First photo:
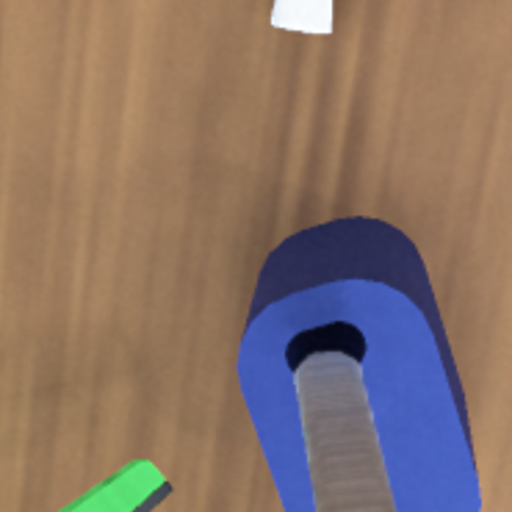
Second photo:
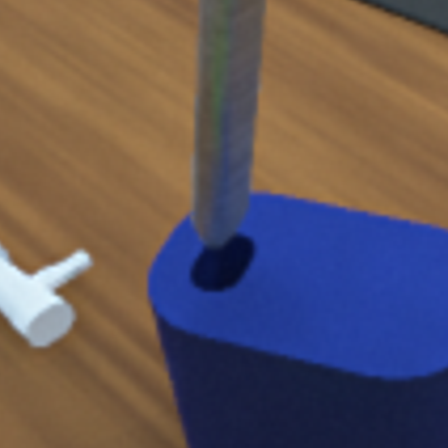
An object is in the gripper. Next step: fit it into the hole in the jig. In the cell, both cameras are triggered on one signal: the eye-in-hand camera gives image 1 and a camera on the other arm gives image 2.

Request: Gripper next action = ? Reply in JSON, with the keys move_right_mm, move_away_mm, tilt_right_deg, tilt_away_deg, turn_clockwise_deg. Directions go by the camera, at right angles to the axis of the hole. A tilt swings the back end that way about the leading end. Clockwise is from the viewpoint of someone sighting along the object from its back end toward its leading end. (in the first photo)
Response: {"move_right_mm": -0.1, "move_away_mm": 0.0, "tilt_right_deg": -8, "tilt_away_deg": -7, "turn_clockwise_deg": -13}
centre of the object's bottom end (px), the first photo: (325, 361)
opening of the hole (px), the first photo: (325, 350)
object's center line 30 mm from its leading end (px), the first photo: (348, 473)
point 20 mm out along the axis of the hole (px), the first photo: (320, 400)
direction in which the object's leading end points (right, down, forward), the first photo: [-0.10, -0.47, 0.88]
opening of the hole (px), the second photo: (223, 261)
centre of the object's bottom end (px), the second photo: (219, 235)
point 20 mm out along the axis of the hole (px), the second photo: (201, 141)
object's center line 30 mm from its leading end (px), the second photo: (231, 34)
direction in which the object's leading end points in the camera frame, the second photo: [-0.14, 0.65, 0.74]
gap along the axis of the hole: 5 mm
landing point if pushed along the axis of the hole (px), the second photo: (223, 261)
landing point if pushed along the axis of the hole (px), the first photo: (326, 351)
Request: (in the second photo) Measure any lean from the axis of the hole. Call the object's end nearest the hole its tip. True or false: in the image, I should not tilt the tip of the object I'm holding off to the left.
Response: True
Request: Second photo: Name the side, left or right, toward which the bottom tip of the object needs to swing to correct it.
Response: right
